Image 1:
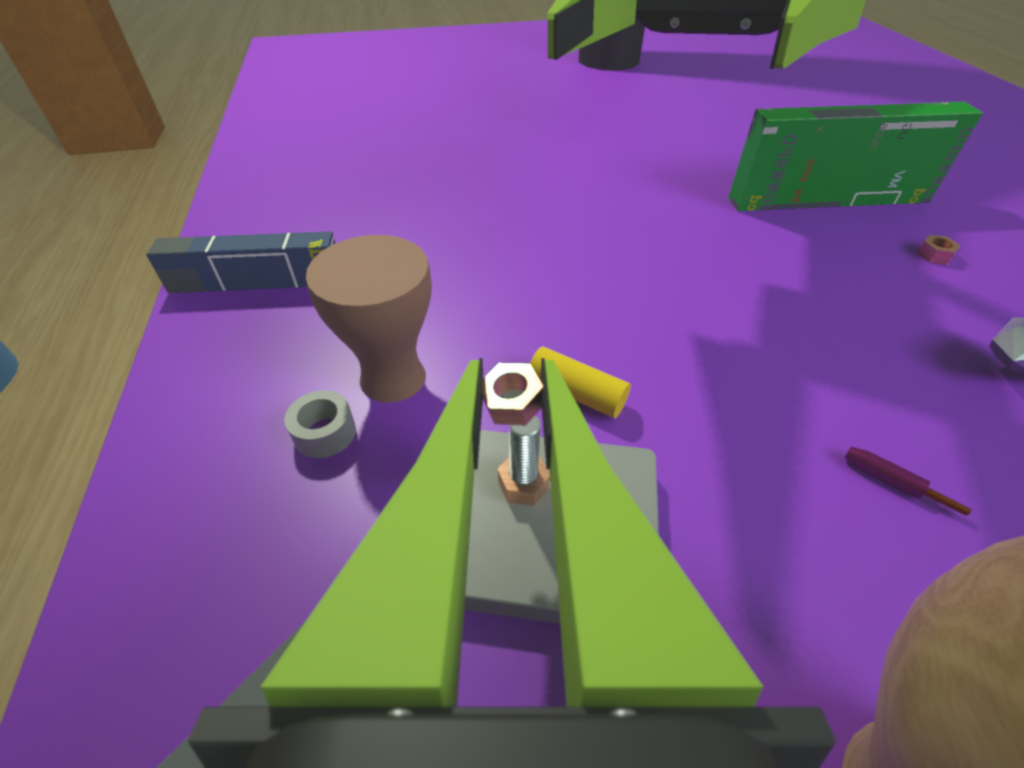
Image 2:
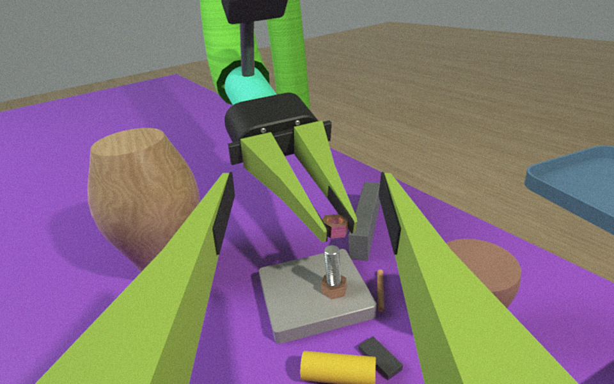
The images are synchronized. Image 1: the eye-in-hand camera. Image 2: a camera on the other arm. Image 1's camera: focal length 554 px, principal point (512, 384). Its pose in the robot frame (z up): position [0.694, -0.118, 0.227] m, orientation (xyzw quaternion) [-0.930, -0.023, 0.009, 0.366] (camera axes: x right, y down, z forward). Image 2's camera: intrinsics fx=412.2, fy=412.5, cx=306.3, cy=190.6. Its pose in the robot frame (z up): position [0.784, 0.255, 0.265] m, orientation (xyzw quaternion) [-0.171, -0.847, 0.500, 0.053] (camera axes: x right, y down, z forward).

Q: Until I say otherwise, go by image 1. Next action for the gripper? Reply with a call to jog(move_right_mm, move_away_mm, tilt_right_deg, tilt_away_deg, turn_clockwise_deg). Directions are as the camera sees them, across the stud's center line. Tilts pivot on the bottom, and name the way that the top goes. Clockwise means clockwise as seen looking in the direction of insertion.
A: jog(4.1, 2.5, 8, 3, 0)
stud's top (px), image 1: (525, 423)
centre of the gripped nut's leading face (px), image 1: (514, 403)
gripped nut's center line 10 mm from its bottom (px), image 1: (510, 385)
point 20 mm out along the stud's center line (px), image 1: (526, 387)
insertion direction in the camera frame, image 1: [0.00, 0.68, 0.73]
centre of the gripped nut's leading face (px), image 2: (334, 231)
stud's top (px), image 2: (331, 249)
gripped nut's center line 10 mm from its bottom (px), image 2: (334, 220)
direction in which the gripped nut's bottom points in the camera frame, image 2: [-0.03, 0.92, 0.40]
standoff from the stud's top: 14.1 mm
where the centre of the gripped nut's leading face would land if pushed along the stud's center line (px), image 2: (335, 246)
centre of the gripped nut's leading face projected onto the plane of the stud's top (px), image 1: (514, 428)
